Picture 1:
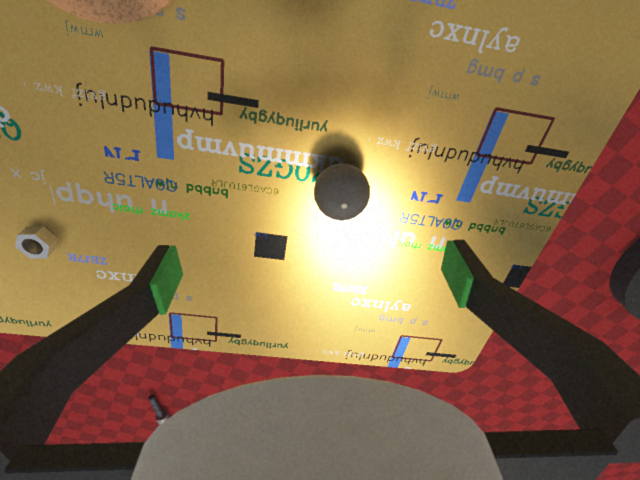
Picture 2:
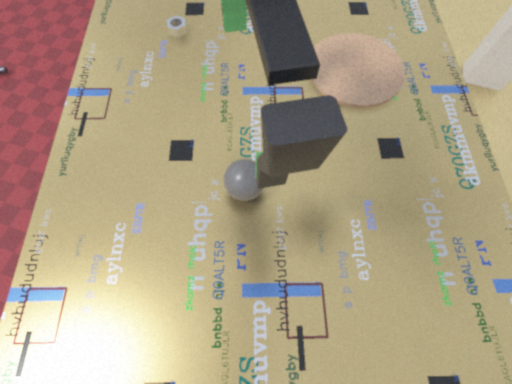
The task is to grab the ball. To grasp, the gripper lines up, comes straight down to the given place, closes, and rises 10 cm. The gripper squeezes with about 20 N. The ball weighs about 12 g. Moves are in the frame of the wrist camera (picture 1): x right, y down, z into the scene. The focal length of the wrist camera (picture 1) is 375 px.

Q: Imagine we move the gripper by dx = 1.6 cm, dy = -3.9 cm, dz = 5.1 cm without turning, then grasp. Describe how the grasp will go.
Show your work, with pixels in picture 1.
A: Open fingertips: (243, 183) and (441, 180)
Their height above the table: 3.0 cm
Way in: clear.
The fingers overlap it by 0.3 cm from their tips.
They meet a corner or a slope.
That's too steep for friction to hold.
Answer: It slips out of the fingers as they lift.

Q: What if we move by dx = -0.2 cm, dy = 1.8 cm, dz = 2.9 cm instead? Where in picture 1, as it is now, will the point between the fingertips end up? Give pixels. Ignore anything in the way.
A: (310, 291)

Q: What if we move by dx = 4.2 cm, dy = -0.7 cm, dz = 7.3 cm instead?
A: (384, 239)

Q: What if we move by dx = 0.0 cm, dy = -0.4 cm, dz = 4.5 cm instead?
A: (314, 246)

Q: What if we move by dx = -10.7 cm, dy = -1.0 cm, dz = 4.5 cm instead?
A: (114, 234)
